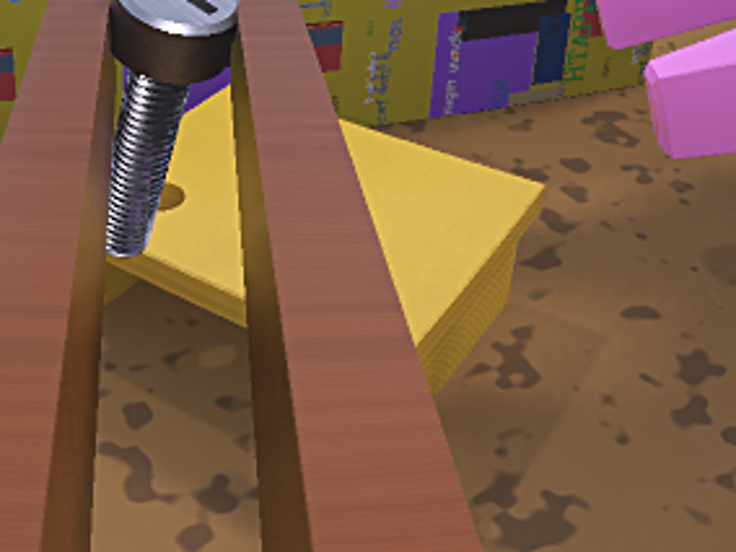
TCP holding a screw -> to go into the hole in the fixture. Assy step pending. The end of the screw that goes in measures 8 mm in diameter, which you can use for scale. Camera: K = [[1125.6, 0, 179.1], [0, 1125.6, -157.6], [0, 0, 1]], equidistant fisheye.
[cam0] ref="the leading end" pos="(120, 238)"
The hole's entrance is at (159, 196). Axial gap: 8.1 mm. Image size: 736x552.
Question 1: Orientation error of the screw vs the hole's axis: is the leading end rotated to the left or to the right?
Left
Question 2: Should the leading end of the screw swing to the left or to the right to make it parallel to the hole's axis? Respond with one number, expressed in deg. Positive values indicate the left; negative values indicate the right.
-11
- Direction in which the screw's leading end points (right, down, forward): [-0.20, 0.88, 0.43]
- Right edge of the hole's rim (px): (185, 195)
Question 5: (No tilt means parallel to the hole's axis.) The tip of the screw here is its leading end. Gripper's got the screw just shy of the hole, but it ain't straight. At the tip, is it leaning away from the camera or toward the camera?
Away
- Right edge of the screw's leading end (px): (147, 241)
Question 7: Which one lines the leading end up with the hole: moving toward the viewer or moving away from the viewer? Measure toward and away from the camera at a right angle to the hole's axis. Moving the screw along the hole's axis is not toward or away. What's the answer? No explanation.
Away
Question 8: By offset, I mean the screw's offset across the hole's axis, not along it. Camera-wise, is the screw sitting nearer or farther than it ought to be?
nearer
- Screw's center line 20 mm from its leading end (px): (146, 133)
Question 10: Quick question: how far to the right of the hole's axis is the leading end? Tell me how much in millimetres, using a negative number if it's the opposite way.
-5.8
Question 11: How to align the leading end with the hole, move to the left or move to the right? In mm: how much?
Right, 5.8 mm
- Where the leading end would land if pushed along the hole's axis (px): (122, 283)
